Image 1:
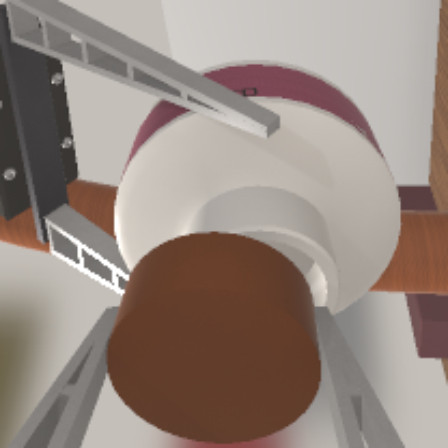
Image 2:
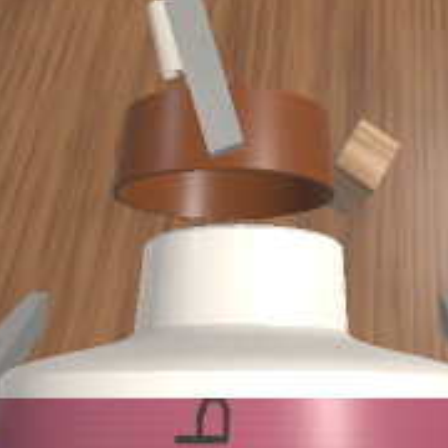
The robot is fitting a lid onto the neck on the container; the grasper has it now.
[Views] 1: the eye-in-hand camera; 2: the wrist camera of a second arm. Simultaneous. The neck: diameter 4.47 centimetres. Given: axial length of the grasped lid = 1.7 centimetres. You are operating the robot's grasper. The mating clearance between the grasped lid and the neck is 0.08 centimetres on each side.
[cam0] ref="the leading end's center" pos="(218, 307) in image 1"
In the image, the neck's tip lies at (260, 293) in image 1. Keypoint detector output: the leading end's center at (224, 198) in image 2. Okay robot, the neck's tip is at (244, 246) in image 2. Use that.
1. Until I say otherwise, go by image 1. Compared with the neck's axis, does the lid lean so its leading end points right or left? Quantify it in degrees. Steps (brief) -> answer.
Leading end at (218, 307)
10 mm back along its center line: (215, 343)
If it were straight, that would be at (216, 344)
The difference has a component of 1.8 px left
At about 4.17 px/mm, that's 1.8 / 4.17 = 0.4 mm
Its tail end leans asin(0.4 / 10) = 2° that way, so its leading end points right
=> 2° right

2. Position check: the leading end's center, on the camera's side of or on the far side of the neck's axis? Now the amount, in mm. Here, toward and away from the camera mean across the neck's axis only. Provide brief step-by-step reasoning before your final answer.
Image 1: leading end at (218, 307), neck at (260, 293)
Image 2: leading end at (224, 198), neck at (244, 246)
Let g be the gap along the axis, d the offset away from image 1's camera, and s the offset to the right in image 1
s ≈ -11.1 mm
In image 1 it looks 2.9 mm out along the axis: 0.75 g + 0.66 d + 0.03 s = 2.9
In image 2 it looks -4.5 mm across the axis (right is positive): 1.0 d + 0.07 s = -4.5
Solving: g = 7.6 mm, d = -3.7 mm
=> 3.7 mm to the camera's side

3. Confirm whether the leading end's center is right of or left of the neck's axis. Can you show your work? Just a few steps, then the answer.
Leading end at (218, 307), neck at (260, 293)
Gap along the axis ≈ 7.7 mm
Pushed straight on, it lands at (219, 282)
Its miss has a component of 40.6 px left
Scale that way ≈ 3.66 px/mm
Offset = 40.6 / 3.66 = 11.1 mm
=> Left
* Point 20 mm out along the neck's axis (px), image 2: (246, 158)
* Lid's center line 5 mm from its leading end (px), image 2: (225, 174)
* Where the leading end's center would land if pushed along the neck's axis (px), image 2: (223, 236)

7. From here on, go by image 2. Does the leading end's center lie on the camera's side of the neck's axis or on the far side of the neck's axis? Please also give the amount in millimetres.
10.8 mm to the camera's side

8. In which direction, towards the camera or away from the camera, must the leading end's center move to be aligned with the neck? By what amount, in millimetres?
10.8 mm away
